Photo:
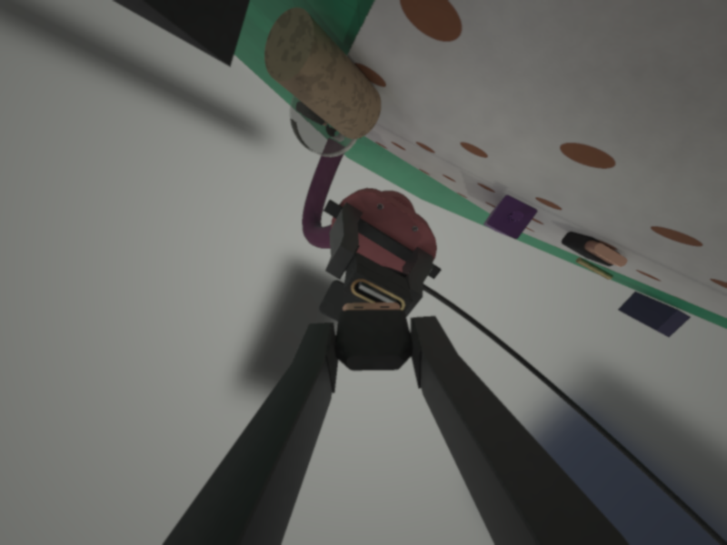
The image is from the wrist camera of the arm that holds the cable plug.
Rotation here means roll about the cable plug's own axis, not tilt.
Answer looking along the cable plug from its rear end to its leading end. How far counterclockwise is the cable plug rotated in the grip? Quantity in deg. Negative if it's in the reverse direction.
-4
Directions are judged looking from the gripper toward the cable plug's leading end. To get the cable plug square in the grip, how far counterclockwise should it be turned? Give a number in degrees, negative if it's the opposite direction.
4
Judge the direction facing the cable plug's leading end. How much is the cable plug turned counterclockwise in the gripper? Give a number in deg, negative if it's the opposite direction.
4
